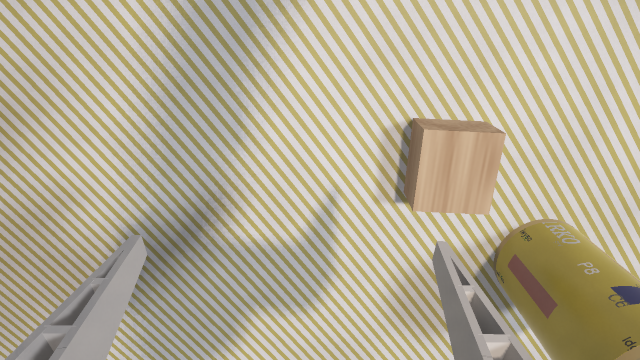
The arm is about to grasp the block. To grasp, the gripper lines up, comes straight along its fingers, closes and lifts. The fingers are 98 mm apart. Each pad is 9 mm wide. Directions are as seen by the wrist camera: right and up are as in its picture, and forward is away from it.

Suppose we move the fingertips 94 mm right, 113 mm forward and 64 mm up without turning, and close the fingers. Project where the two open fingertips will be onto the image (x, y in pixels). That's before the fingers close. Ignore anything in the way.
(376, 112) and (536, 115)

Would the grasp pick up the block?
Yes.

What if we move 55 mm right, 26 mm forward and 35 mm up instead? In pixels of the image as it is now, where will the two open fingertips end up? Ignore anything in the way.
(309, 148) and (554, 153)

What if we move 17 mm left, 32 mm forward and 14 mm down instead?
(137, 267) and (372, 271)
